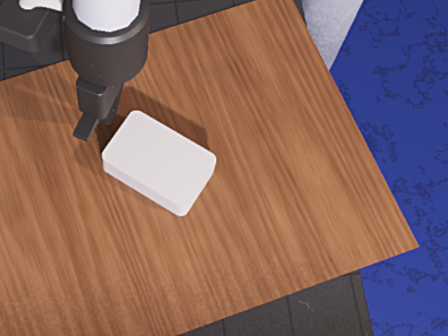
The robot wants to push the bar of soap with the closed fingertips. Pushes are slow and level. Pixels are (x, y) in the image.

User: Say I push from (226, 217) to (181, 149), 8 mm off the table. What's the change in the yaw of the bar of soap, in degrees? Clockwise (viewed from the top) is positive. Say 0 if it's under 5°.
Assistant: -23
